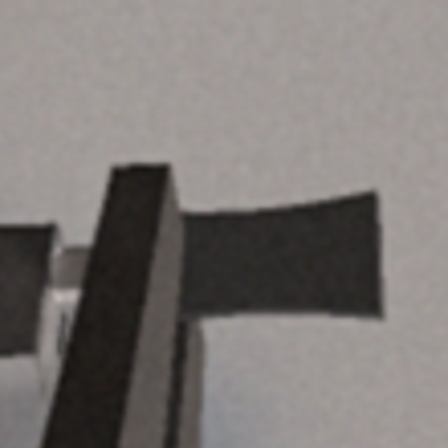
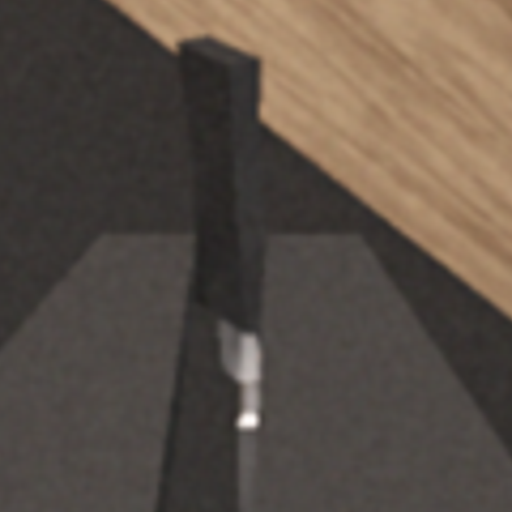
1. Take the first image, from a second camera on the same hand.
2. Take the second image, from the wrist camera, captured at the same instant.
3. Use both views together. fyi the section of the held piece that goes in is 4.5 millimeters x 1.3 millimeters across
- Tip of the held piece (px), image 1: (55, 273)
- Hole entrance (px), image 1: (62, 334)
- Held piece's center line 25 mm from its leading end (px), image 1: (380, 255)
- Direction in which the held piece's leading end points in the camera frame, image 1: [-0.97, 0.09, 0.21]
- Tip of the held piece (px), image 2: (239, 373)
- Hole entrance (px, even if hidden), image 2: (310, 382)
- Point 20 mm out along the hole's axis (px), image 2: (310, 119)
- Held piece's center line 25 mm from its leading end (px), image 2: (218, 49)
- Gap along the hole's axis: 0.2 mm
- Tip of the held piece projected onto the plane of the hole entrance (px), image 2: (239, 376)
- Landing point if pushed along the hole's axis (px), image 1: (52, 273)
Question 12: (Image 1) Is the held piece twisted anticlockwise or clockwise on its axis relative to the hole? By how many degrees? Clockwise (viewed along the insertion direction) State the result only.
Anticlockwise, 29°
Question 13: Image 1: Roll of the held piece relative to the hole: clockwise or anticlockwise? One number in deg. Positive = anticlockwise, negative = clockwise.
+29
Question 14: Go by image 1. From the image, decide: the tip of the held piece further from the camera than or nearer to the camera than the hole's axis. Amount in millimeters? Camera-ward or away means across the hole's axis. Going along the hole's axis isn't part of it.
Nearer, 3.1 mm
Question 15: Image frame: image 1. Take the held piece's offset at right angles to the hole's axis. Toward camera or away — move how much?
3.1 mm away from the camera.
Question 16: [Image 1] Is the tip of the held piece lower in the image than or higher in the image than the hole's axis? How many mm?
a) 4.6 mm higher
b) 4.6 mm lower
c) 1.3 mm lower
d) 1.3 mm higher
a
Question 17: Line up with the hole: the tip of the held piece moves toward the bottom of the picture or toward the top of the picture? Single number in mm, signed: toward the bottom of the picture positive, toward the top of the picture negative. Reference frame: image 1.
+4.6
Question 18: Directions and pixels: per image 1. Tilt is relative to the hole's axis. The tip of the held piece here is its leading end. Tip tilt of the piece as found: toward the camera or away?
As found, the tip is tilted 4° away from the camera.
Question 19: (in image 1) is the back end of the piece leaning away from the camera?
no
